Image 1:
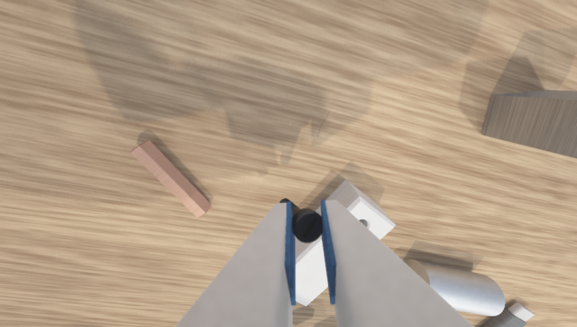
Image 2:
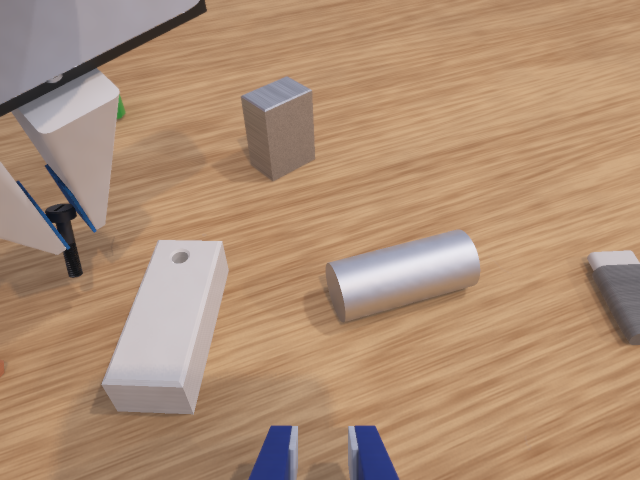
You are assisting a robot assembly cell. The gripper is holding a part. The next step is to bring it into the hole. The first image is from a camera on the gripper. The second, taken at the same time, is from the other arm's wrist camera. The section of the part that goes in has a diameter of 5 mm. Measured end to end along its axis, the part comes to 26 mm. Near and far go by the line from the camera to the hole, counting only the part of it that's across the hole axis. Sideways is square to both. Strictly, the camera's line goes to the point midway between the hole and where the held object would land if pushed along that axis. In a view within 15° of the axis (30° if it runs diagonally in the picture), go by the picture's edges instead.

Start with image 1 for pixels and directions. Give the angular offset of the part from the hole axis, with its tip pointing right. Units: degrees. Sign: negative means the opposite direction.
-17
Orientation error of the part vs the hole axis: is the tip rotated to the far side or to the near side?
far side
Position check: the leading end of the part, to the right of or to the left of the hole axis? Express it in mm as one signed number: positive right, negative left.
-26.3
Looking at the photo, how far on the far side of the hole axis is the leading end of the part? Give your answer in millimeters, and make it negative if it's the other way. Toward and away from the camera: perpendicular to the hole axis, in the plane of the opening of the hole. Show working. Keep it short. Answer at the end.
Image 1: tip at (284, 204), hole at (361, 226)
Image 2: tip at (75, 274), hole at (179, 256)
Let g be the gap along the axis, d the offset away from image 1's camera, and s the offset to the right in image 1
s ≈ -26.3 mm
In image 1 it looks -21.5 mm out along the axis: 0.69 g + 0.71 d + 0.13 s = -21.5
In image 2 it looks 4.2 mm out along the axis: 0.73 g - 0.55 d + 0.41 s = 4.2
Solving: g = 0.8 mm, d = -26.2 mm
Answer: -26.2
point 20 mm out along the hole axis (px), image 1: (384, 261)
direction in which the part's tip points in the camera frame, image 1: [-0.29, -0.08, 0.95]
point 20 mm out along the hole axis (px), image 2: (167, 216)
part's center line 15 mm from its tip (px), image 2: (66, 237)
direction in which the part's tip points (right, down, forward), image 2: [0.02, 0.91, 0.41]
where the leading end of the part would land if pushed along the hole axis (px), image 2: (76, 276)
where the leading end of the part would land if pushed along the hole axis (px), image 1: (284, 202)
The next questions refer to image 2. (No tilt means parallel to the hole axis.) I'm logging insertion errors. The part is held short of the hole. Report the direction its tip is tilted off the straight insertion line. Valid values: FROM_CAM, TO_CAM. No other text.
TO_CAM
